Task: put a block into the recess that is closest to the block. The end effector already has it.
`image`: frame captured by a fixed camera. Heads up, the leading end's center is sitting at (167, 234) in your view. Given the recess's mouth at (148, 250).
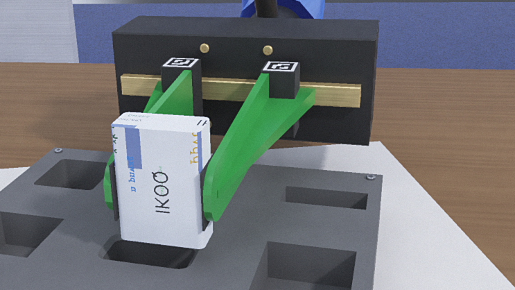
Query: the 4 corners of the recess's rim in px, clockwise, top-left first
(116, 235), (196, 245), (184, 267), (100, 255)
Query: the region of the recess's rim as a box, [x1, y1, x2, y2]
[100, 235, 196, 267]
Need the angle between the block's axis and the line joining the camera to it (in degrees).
60°
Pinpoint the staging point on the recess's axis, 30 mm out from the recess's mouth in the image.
(143, 182)
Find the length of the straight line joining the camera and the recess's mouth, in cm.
27.0 cm
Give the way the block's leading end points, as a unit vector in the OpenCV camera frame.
[0.04, 0.92, 0.39]
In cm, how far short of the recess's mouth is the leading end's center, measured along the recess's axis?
0.81 cm
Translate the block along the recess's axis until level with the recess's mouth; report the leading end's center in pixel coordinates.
(168, 252)
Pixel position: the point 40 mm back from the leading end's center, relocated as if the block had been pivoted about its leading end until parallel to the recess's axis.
(161, 140)
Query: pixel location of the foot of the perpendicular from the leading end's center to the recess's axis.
(147, 232)
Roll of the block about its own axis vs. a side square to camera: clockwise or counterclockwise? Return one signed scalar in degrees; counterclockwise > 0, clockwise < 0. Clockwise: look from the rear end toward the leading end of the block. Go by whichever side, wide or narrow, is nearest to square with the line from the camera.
-20
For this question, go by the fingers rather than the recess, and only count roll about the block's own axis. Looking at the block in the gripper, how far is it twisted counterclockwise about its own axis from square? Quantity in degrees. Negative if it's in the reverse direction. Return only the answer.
0
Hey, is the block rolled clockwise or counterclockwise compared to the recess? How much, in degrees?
0°
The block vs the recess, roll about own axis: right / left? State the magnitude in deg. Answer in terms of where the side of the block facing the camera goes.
0°
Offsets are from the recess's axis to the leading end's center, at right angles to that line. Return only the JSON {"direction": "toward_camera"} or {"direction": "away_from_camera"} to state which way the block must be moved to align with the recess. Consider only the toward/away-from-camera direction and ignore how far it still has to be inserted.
{"direction": "away_from_camera"}
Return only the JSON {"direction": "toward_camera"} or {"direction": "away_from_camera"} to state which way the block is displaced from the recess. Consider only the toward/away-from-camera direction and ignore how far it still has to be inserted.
{"direction": "toward_camera"}
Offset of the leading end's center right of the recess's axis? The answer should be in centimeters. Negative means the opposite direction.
+0.77
